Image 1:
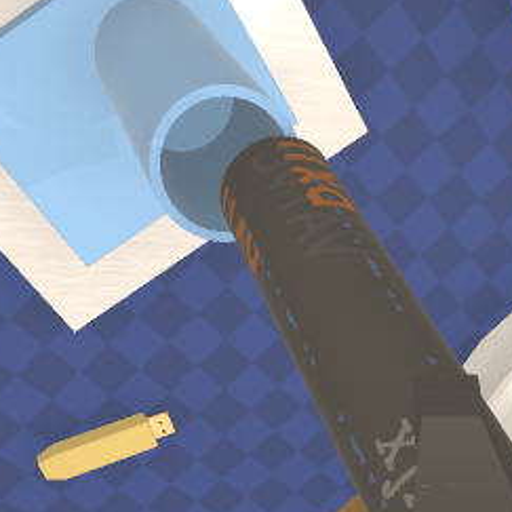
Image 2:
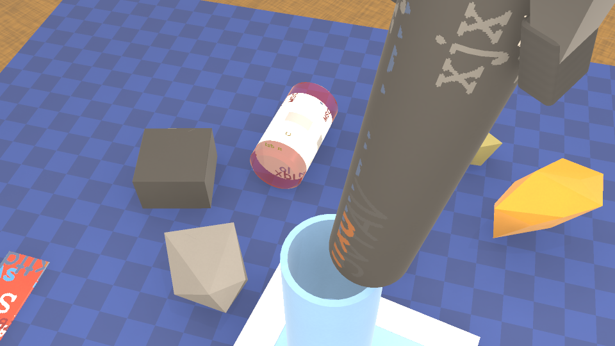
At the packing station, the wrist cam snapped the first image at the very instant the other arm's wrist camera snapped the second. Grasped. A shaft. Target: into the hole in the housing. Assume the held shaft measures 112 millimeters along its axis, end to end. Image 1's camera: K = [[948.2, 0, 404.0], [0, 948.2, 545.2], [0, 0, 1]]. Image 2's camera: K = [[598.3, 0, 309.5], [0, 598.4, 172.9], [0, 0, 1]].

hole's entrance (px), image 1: [227, 167]
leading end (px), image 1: [277, 193]
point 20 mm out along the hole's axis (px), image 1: [252, 205]
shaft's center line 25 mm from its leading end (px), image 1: [318, 264]
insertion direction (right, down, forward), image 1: [-0.35, -0.61, 0.71]
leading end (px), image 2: [370, 248]
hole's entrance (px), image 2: [333, 257]
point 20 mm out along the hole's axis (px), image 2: [335, 215]
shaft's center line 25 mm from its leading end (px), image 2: [390, 202]
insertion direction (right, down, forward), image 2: [0.01, 0.62, 0.78]
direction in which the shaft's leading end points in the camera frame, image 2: [-0.10, 0.53, 0.84]
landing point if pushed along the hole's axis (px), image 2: [369, 253]
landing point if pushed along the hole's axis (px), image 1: [274, 188]

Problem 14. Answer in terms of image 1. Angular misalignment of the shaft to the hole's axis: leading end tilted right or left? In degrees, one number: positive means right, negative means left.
-0.7

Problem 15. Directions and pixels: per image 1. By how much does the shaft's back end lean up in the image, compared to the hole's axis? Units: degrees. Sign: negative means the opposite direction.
-8.5

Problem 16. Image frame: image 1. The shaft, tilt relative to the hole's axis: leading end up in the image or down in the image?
up

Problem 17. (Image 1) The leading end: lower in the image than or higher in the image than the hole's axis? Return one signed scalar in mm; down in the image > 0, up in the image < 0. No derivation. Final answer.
+5

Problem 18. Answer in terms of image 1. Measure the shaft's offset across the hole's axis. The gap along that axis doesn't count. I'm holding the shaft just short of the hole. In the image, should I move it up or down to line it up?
up

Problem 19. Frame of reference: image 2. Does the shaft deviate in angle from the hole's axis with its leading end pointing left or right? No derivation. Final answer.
left
